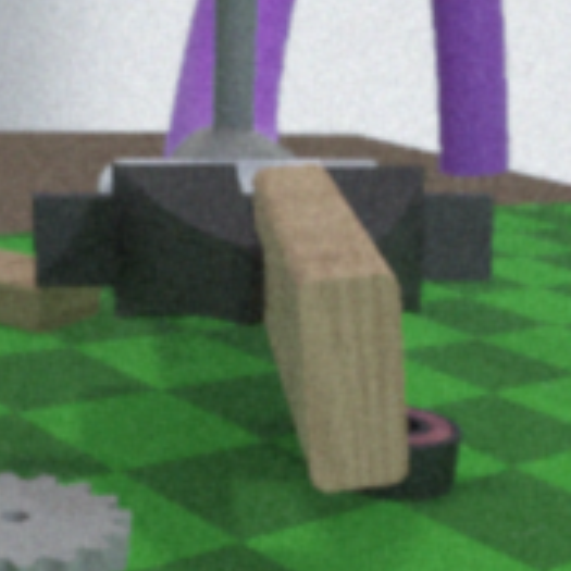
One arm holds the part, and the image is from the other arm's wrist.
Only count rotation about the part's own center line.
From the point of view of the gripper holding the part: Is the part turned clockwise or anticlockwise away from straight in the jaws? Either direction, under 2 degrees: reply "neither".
clockwise
